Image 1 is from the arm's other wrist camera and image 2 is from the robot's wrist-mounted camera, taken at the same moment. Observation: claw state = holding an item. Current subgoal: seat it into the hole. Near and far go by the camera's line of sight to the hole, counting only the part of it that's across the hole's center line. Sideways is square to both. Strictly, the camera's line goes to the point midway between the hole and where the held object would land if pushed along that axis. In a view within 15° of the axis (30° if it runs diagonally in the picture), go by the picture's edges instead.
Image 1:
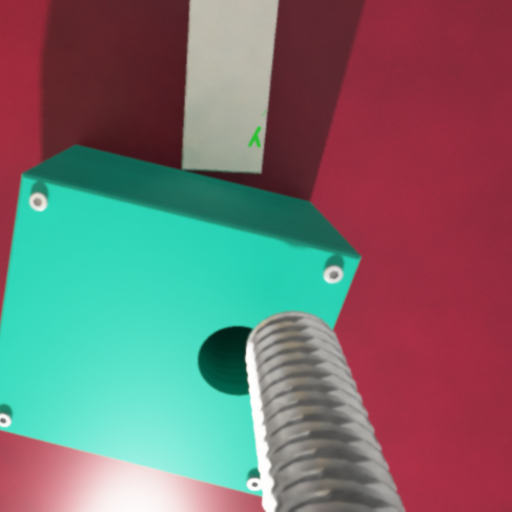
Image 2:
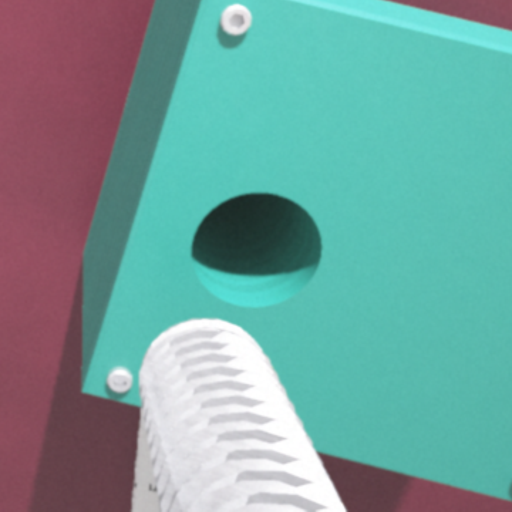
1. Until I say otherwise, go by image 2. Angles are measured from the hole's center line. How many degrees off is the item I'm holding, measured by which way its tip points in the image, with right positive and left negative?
-4°
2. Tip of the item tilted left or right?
Left
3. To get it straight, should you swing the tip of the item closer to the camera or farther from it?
closer
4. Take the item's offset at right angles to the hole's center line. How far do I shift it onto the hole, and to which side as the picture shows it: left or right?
14.1 mm to the right
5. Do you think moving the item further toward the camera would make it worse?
No
